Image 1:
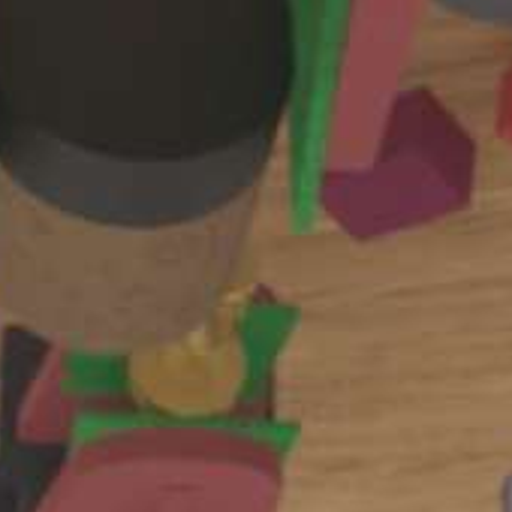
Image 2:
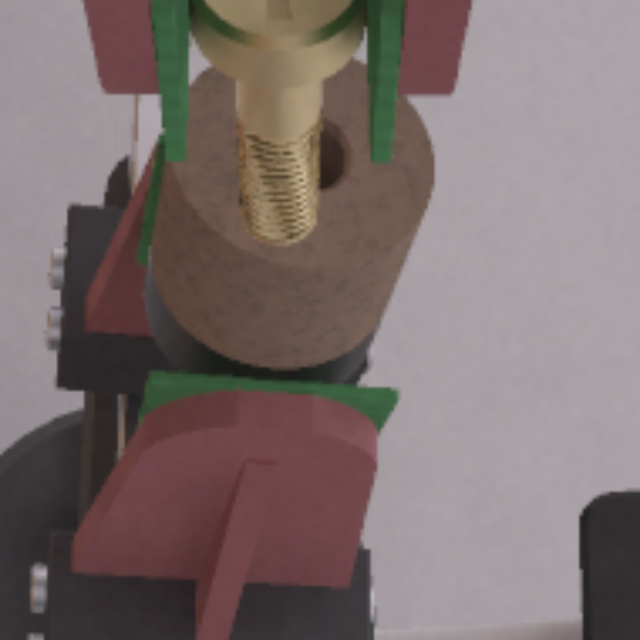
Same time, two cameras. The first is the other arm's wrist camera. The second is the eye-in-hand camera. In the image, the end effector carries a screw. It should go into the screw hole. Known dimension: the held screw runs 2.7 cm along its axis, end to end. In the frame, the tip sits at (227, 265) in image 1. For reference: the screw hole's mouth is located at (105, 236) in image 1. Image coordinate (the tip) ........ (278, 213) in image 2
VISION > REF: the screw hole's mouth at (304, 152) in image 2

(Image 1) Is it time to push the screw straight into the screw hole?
Not yet. Swing the screw's tail end 9° closer to the camera, pivoting on its tip. Move the screw 10.5 mm left and 5.4 mm closer to the camera. Then slide it straight in.
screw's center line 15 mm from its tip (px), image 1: (200, 333)
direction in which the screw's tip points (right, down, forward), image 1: [0.11, -0.25, -0.96]
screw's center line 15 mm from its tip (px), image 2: (278, 88)
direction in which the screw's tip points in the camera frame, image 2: [-0.03, 0.42, 0.91]
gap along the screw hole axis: 7.7 mm
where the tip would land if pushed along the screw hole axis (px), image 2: (264, 267)
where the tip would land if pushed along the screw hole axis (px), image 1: (242, 212)
